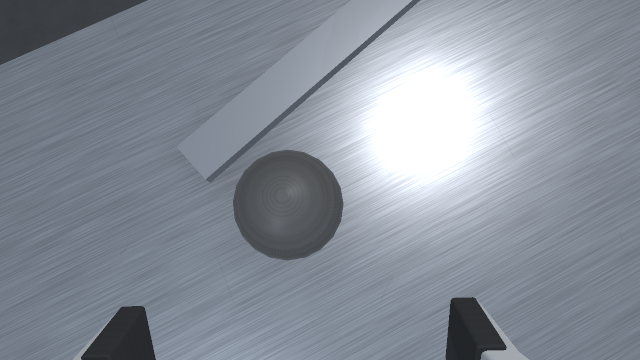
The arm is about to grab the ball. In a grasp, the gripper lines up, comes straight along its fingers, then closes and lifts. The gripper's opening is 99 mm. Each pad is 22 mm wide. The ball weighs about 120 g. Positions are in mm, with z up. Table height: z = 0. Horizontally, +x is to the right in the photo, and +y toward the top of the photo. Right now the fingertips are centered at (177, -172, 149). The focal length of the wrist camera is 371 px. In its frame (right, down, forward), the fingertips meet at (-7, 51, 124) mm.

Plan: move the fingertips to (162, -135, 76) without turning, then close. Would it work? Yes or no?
No
